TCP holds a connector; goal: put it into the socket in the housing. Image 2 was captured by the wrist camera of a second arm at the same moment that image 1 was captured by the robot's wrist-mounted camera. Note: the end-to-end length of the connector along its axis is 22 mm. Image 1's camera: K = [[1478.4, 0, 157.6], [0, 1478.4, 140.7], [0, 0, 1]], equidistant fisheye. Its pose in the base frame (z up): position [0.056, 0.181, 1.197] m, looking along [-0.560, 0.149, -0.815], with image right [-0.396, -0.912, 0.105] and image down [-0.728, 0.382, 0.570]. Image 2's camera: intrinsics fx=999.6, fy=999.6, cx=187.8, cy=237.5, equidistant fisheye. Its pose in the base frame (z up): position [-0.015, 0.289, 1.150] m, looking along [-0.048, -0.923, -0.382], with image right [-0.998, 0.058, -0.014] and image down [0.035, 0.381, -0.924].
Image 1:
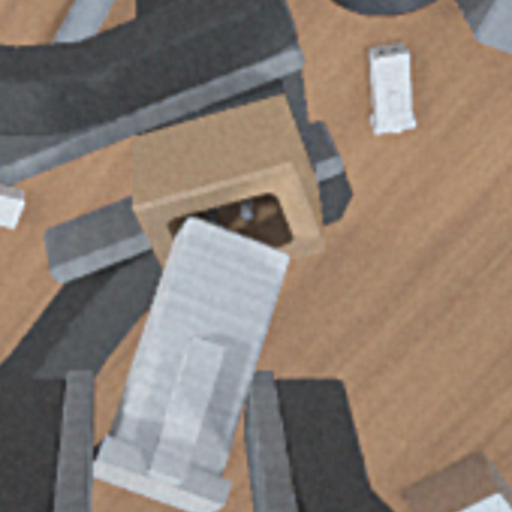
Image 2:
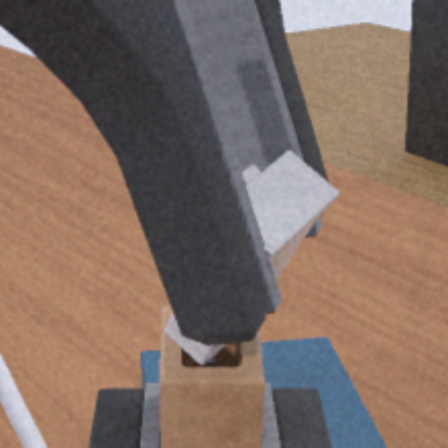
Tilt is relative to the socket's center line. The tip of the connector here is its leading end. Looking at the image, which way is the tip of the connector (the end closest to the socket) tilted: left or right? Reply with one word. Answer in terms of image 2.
left
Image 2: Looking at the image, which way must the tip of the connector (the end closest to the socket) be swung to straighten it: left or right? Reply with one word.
right
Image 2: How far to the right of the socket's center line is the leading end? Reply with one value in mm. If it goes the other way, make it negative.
-0.2
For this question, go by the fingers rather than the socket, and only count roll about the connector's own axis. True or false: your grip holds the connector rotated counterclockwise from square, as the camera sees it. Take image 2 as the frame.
False
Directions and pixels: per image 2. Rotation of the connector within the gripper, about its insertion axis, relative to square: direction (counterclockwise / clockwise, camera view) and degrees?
clockwise, 13°
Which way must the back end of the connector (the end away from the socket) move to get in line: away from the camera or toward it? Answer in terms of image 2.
Away from the camera
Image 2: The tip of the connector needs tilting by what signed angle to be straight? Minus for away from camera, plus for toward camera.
+25°
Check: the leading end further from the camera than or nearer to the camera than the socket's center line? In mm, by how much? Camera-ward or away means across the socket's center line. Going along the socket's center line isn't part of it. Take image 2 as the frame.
0.1 mm further
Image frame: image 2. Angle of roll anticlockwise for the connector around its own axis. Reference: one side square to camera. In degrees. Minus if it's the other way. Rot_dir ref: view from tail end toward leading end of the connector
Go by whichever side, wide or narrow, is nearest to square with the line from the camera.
-14
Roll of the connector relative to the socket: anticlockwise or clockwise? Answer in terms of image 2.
clockwise
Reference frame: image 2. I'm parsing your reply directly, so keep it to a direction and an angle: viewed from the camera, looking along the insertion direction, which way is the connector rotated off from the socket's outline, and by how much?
clockwise 37°
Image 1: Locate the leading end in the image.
(232, 245)
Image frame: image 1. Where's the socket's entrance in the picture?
(230, 231)
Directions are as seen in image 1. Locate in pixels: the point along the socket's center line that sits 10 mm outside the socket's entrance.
(235, 315)
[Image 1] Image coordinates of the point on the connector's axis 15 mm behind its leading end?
(179, 408)
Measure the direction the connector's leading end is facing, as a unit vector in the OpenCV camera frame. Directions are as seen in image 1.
[0.30, -0.84, 0.44]
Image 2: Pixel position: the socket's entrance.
(210, 339)
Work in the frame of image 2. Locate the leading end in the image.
(209, 324)
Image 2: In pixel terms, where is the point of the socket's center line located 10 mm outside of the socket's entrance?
(212, 257)
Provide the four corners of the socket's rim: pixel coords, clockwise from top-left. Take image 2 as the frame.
(181, 314), (238, 314), (242, 367), (180, 367)
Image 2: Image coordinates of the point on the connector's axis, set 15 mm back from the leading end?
(255, 244)
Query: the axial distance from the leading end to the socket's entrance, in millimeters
1.9
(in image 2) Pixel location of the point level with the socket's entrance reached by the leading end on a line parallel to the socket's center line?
(208, 339)
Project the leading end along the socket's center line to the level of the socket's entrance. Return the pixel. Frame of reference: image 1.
(231, 229)
